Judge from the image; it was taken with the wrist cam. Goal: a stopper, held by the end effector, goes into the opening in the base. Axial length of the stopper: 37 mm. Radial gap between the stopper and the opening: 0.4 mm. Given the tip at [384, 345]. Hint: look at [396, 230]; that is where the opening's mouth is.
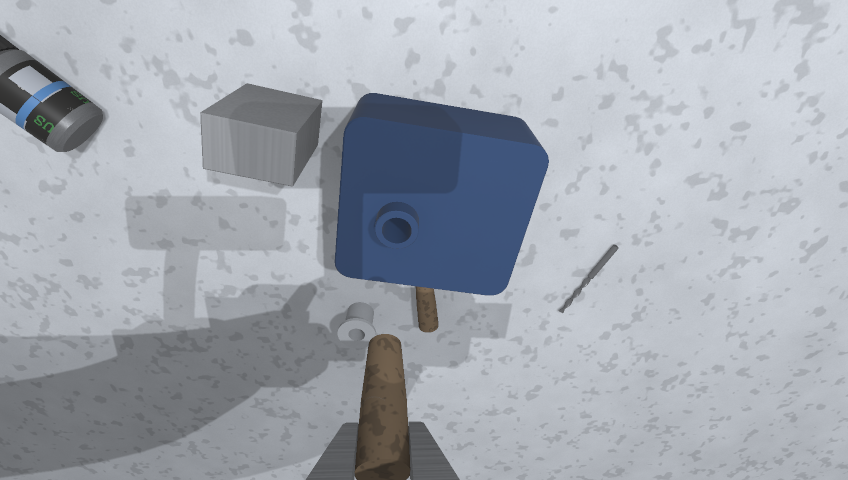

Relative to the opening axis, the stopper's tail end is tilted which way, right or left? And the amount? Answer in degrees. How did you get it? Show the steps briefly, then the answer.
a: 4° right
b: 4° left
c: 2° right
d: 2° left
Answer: Tip at [384, 345]
30 mm back along its center line: [383, 443]
If it were straight, that would be at [375, 440]
The difference has a component of 8.0 px right
At about 4.29 px/mm, that's 8.0 / 4.29 = 1.9 mm
Its tail end leans asin(1.9 / 30) = 4° that way, so its tip points left
Answer: a
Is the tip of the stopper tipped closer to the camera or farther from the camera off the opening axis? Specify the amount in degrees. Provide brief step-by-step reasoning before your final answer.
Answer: Tip at [384, 345]
30 mm back along its center line: [383, 443]
If it were straight, that would be at [375, 440]
The difference has a component of 3.6 px farther from the camera
At about 2.57 px/mm, that's 3.6 / 2.57 = 1.4 mm
Its tail end leans asin(1.4 / 30) = 3° that way, so its tip points closer to the camera
Answer: 3° closer
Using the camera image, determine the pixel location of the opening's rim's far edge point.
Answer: [395, 243]
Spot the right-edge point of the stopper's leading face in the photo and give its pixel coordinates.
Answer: [401, 345]
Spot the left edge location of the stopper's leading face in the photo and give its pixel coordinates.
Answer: [368, 344]
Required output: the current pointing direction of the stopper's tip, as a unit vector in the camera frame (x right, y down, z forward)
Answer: [-0.06, -0.57, 0.82]
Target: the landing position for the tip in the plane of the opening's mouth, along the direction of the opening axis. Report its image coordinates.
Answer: [396, 230]
